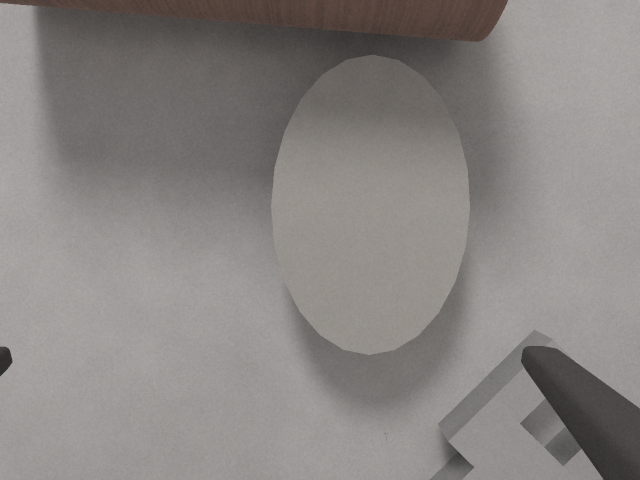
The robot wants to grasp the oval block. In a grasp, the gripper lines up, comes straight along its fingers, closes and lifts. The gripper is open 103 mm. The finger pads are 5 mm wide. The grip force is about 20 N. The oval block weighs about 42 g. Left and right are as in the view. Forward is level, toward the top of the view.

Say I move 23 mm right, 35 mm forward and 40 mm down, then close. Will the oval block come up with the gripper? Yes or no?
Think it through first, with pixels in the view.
Open fingertips: (183, 190) and (539, 192)
Their height above the table: 5 mm
Way in: clear.
The fingers overlap it by 9 mm from their tips.
Width at the pads: 53 mm
Once gripped, the pads press on it about 5° from head-on.
Weight: about 42 g
Center of mass: (367, 207)
The pads can hold that.
Answer: Yes

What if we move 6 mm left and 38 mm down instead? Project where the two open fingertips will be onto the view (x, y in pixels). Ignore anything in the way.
(82, 314) and (439, 314)

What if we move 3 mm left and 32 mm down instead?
(78, 319) and (455, 319)

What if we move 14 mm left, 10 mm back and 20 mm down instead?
(8, 371) and (426, 370)
